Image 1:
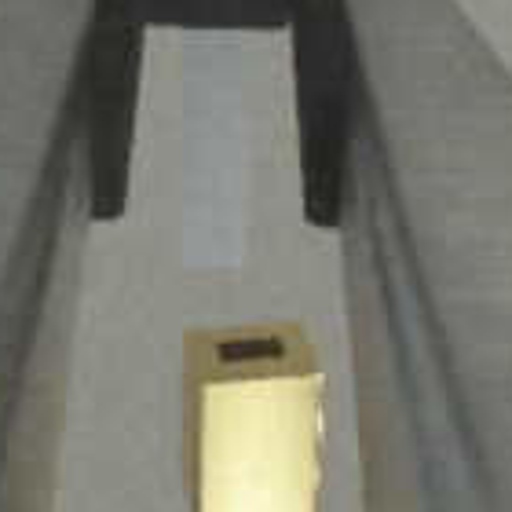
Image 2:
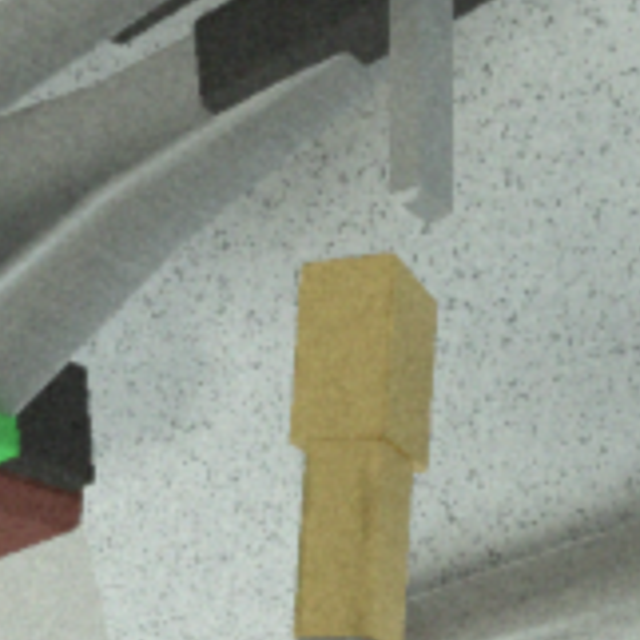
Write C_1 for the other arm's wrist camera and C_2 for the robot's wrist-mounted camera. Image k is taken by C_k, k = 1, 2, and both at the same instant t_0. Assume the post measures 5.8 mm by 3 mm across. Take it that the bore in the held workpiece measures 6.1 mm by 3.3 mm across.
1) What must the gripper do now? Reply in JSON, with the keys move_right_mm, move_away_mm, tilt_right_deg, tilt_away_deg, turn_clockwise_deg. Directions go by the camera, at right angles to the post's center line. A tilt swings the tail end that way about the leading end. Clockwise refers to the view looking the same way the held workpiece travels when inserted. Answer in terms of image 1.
{"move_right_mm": -3.6, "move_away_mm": 2.8, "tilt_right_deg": 0, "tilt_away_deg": 4, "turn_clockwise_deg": -12}
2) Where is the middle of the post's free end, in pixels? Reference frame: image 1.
[213, 264]
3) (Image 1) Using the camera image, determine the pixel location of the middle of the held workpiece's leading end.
[250, 349]
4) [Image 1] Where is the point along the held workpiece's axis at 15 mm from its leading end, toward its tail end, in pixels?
[247, 494]
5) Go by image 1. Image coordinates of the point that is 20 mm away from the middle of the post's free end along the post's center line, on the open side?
[209, 447]
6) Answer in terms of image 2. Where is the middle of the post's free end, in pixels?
[421, 211]
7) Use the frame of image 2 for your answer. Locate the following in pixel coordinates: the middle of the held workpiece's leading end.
[370, 282]
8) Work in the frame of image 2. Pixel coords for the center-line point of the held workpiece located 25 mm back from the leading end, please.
[352, 575]
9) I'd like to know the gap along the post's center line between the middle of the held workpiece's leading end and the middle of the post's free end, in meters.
0.0068 m
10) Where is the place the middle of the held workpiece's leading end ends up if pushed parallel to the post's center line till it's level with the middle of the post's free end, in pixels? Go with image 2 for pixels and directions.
[371, 205]
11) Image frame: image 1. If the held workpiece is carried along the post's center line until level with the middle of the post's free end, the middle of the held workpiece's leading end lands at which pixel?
[252, 284]
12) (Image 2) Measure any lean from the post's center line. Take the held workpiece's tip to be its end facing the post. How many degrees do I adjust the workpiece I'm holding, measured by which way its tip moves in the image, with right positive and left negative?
-3°
